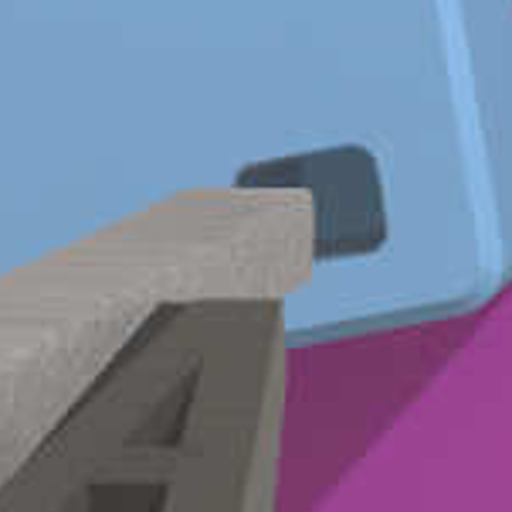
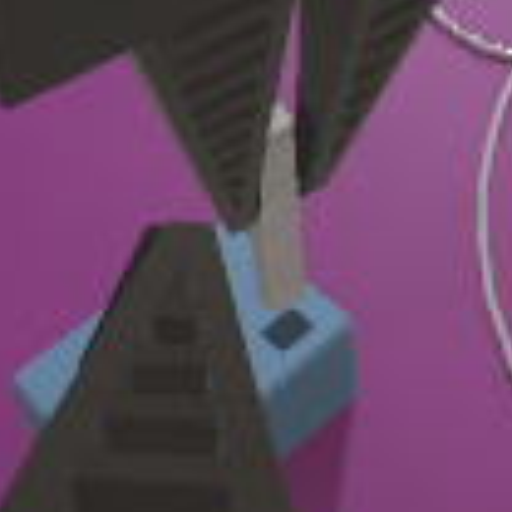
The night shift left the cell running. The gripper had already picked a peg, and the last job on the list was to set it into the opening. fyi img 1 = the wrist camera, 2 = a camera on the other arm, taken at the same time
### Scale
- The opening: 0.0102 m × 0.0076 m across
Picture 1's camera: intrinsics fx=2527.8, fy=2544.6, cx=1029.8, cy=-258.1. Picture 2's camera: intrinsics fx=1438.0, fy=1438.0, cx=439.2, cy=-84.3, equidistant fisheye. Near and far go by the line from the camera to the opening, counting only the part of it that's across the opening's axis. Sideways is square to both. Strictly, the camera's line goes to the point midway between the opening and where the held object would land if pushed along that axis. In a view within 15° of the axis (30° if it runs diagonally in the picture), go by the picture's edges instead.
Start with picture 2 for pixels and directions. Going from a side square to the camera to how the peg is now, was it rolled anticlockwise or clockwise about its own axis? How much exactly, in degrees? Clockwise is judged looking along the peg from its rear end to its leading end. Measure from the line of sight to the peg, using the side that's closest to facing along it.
Hard to tell from this view: probably between 11° anticlockwise and 47° anticlockwise. A closer look or another angle would help.

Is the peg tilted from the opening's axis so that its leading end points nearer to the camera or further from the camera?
further

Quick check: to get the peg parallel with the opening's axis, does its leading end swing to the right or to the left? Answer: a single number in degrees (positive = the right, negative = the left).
1

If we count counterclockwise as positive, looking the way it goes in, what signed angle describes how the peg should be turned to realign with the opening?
11°

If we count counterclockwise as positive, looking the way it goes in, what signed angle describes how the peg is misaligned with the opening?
-11°

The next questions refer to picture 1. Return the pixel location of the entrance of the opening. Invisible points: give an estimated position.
[307, 210]

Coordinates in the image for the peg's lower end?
[245, 236]

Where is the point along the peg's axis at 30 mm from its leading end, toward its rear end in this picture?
[86, 327]

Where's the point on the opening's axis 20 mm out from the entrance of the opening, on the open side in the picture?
[227, 246]

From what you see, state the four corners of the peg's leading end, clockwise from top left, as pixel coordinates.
[177, 187], [314, 187], [313, 284], [175, 285]

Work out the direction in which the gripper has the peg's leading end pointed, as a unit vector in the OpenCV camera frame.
[-0.03, 0.03, 1.00]

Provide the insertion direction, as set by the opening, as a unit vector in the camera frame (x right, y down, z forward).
[-0.03, 0.07, 1.00]

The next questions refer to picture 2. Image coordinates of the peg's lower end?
[280, 295]

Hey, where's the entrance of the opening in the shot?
[287, 329]

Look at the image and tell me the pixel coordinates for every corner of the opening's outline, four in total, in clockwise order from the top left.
[258, 333], [292, 306], [316, 325], [282, 353]

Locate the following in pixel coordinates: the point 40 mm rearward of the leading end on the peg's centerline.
[270, 177]

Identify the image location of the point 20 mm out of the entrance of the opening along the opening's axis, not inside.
[281, 275]

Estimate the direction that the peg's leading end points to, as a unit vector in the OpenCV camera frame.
[-0.03, 0.76, 0.65]

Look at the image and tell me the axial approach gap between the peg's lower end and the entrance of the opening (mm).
14 mm

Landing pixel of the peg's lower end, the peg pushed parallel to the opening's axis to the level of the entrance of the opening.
[285, 331]

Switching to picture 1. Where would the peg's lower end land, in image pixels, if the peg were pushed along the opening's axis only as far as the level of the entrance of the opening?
[298, 212]
